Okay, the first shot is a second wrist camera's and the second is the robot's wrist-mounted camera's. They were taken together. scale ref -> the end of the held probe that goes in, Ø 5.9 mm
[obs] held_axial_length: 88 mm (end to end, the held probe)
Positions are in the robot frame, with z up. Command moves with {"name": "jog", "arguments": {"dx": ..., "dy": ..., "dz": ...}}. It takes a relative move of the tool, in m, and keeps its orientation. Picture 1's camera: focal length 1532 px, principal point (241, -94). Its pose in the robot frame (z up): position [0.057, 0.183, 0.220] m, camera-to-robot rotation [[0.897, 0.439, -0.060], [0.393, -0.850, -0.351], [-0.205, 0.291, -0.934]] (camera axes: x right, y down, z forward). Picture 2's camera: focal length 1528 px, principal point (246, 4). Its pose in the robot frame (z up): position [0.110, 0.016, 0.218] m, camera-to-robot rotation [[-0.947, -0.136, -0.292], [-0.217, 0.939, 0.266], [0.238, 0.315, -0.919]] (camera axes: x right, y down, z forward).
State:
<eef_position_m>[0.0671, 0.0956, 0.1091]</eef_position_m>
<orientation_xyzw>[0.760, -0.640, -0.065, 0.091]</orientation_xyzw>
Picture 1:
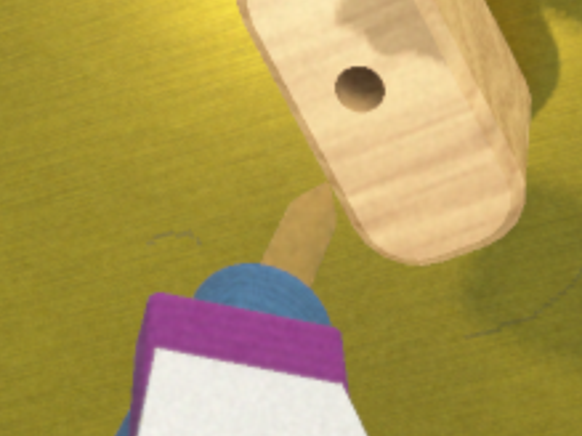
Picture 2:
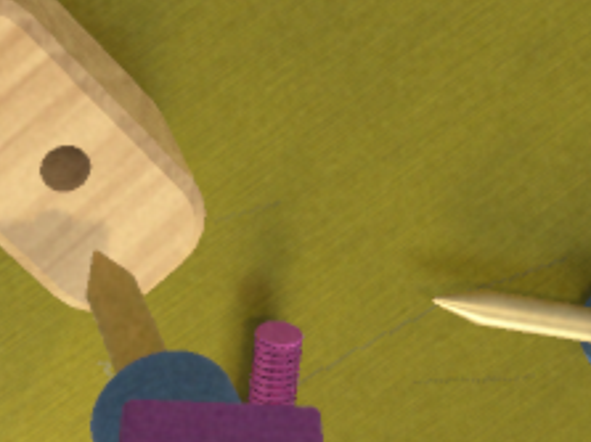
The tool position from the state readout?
[0.0671, 0.0956, 0.1091]
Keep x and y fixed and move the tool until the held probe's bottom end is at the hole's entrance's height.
{"name": "jog", "arguments": {"dx": 0.0000, "dy": 0.0000, "dz": -0.0263}}
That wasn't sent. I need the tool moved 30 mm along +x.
{"name": "jog", "arguments": {"dx": 0.0300, "dy": 0.0000, "dz": 0.0000}}
